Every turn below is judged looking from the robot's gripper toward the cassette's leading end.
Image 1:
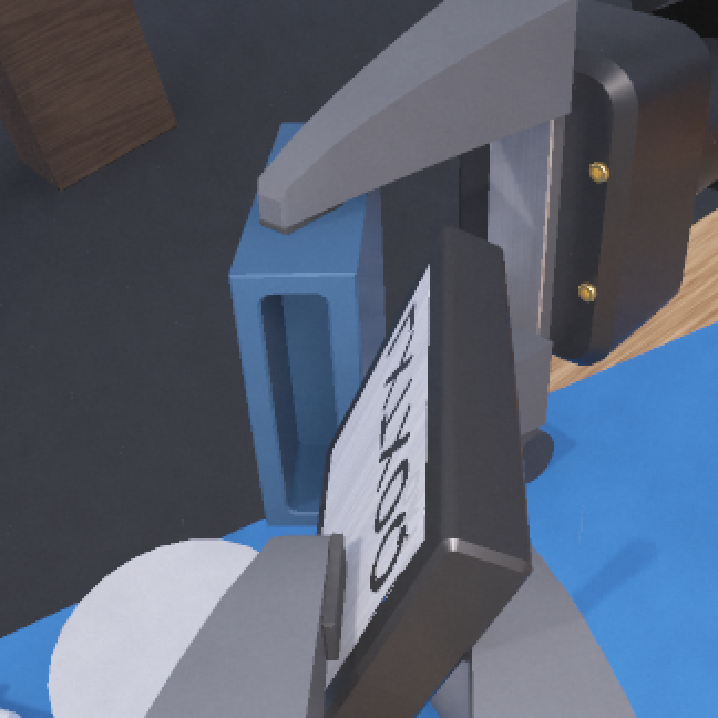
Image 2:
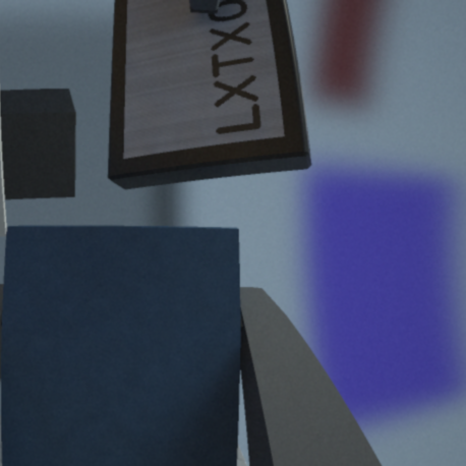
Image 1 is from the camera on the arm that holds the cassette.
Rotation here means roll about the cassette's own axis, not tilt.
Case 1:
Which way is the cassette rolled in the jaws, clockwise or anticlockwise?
clockwise
